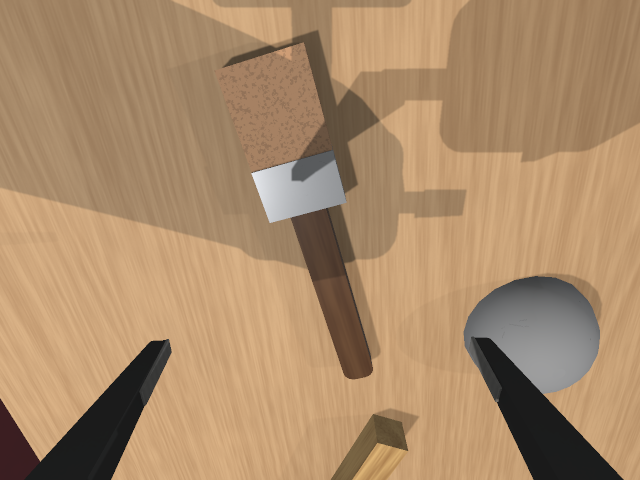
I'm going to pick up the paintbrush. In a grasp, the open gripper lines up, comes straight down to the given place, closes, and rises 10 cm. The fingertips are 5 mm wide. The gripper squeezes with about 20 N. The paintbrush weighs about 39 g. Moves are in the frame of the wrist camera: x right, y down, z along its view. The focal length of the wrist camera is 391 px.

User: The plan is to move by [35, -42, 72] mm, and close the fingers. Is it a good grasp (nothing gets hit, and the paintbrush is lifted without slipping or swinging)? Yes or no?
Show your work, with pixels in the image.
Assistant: Open fingertips: [296, 221] and [484, 220]
Their height above the table: 10 mm
Way in: a finger hits the paintbrush at [295, 218].
Answer: No

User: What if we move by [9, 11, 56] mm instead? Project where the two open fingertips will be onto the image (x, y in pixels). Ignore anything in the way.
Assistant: [237, 337] and [441, 335]

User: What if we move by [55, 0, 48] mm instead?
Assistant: [338, 315] and [552, 313]

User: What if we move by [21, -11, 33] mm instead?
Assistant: [256, 295] and [492, 293]

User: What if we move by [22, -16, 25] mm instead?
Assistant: [255, 283] and [503, 281]

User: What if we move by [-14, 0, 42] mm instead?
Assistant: [175, 318] and [398, 316]

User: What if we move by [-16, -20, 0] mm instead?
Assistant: [120, 280] and [419, 277]

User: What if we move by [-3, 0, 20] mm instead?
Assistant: [182, 330] and [439, 328]

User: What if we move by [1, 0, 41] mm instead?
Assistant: [211, 318] and [435, 316]
